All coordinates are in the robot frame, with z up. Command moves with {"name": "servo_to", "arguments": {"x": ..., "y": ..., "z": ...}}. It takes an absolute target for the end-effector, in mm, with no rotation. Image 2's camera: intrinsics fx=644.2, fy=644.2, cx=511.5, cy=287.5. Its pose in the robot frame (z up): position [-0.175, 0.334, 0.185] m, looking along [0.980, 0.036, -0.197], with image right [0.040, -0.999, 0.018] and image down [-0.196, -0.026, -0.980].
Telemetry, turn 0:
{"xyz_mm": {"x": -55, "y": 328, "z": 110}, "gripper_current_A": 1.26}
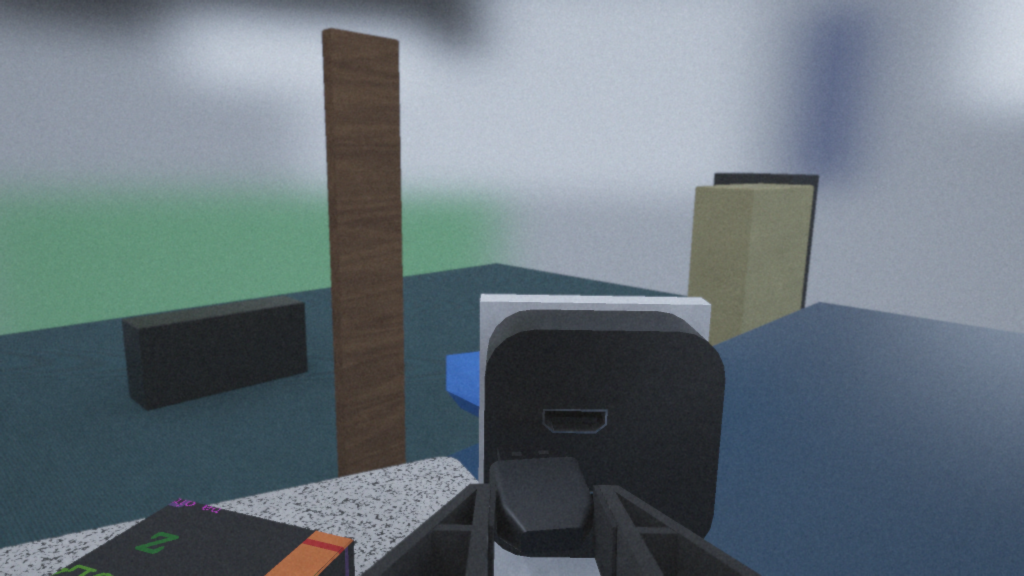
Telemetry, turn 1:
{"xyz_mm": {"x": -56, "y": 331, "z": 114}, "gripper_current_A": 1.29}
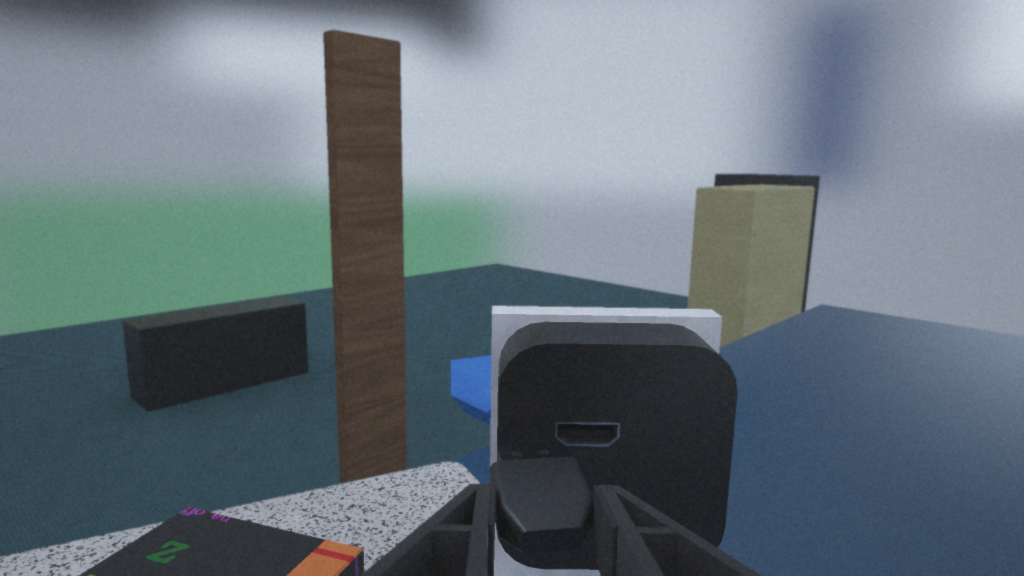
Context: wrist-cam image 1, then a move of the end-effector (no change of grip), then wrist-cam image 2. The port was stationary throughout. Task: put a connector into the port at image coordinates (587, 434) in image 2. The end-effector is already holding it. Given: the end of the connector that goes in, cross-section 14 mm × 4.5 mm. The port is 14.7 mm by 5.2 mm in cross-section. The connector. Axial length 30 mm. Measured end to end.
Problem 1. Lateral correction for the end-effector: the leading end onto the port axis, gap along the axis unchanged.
{"name": "servo_to", "arguments": {"x": -55, "y": 316, "z": 115}}
